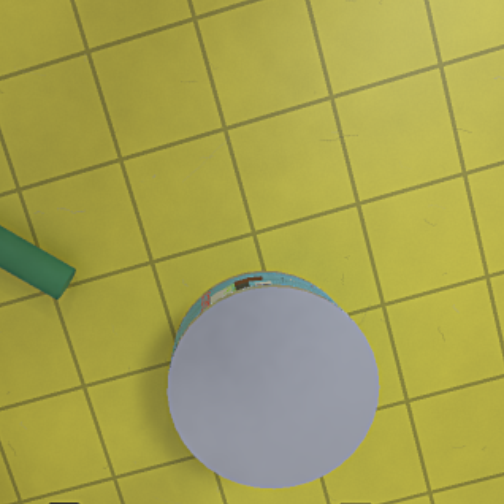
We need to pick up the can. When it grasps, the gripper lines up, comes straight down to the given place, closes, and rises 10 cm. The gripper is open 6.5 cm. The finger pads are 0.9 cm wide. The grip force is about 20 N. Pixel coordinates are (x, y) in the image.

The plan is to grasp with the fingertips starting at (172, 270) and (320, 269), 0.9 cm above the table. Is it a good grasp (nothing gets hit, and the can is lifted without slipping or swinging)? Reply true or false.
false
